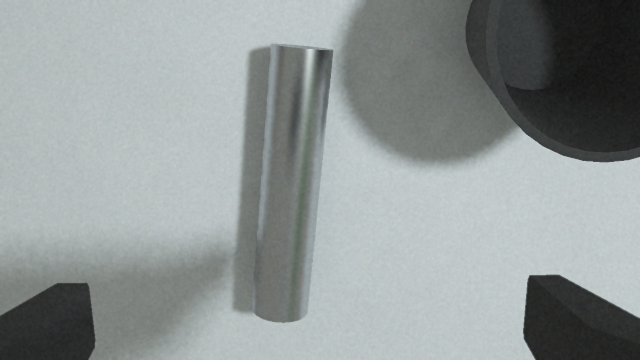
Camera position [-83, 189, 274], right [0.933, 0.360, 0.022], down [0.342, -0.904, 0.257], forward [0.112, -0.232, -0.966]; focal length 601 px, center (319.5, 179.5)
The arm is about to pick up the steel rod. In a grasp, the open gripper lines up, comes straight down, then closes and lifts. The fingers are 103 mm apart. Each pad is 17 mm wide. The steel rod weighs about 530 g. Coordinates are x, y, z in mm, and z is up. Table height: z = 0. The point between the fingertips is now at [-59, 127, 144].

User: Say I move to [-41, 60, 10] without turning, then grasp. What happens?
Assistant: It swings in the fingers, since they grip too far from its center of mass.

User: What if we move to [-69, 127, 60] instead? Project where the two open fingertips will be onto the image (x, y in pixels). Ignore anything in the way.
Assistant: [142, 197] and [421, 193]

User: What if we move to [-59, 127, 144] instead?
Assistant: [93, 314] and [525, 306]
